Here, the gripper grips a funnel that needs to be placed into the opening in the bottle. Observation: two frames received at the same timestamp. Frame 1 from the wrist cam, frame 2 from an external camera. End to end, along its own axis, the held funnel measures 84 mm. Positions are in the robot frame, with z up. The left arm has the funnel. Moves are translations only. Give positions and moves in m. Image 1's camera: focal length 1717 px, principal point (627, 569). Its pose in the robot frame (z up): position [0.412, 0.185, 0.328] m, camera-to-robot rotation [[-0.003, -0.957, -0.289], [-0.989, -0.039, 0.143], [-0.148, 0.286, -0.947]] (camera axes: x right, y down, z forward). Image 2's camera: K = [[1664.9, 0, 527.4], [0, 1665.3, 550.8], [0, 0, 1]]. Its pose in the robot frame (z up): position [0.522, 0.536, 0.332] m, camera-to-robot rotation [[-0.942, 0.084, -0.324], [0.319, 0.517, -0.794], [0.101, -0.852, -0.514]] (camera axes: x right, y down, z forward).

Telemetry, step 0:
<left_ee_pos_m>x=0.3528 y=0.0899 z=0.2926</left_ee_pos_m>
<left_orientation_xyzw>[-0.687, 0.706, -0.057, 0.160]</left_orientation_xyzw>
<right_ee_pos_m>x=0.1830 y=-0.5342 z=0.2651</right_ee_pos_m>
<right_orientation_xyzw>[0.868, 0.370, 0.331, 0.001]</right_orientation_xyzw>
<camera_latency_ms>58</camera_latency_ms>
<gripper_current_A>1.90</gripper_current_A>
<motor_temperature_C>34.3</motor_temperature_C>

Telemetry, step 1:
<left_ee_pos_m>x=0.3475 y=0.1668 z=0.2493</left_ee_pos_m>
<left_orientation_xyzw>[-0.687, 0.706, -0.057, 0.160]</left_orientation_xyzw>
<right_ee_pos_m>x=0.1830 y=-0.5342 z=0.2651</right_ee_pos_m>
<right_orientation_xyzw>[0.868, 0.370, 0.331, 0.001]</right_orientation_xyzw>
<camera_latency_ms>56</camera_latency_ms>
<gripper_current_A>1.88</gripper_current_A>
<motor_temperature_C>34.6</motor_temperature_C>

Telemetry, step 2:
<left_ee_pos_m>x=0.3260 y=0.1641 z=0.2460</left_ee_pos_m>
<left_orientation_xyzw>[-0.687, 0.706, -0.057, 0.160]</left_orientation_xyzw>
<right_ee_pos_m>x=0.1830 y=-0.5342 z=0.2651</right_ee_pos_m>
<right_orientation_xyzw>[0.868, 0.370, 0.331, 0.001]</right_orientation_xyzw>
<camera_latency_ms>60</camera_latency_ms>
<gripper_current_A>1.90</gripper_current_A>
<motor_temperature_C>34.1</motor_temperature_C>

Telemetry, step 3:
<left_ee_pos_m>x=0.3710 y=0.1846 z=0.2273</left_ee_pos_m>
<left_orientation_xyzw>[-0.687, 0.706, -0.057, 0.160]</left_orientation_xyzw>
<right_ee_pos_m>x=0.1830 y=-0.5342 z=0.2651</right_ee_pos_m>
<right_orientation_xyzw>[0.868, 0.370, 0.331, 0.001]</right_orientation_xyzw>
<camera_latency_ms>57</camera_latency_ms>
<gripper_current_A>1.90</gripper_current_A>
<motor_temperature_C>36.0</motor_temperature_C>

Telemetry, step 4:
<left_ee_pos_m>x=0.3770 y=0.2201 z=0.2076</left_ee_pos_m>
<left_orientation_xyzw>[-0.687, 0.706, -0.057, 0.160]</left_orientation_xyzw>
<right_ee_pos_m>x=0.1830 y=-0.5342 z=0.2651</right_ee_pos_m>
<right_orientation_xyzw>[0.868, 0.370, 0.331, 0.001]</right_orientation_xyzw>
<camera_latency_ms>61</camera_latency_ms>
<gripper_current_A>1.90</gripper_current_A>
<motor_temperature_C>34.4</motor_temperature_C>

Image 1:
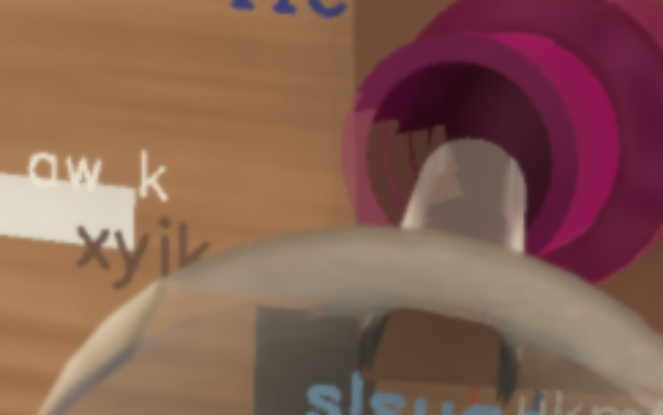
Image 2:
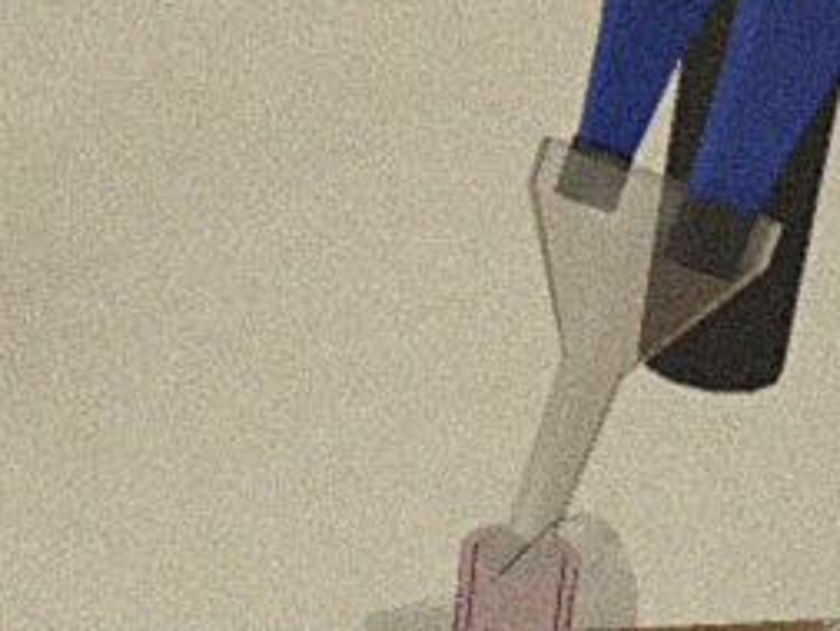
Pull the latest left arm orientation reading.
[-0.687, 0.706, -0.057, 0.160]
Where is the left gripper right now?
x=0.3770 y=0.2201 z=0.2076
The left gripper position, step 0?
x=0.3528 y=0.0899 z=0.2926
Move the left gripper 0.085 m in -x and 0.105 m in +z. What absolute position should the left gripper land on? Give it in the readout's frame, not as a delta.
x=0.2920 y=0.2201 z=0.3126
